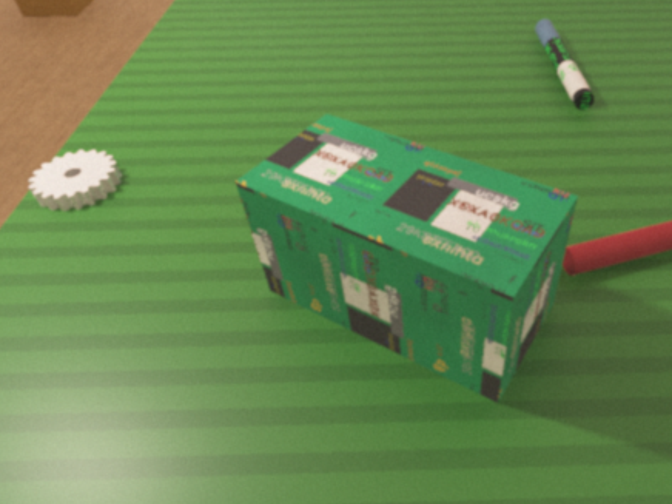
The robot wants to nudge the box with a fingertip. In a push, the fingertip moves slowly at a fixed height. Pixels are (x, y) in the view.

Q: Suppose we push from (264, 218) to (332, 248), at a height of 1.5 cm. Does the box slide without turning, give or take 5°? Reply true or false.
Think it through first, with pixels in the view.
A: In the view, it goes mostly right.
The center of mass is at (406, 248). Projected to the push's height, it's at (408, 279).
The push's line passes through the center of mass.
Pushing right, through the center of mass, slides it with almost no turn.
Answer: true
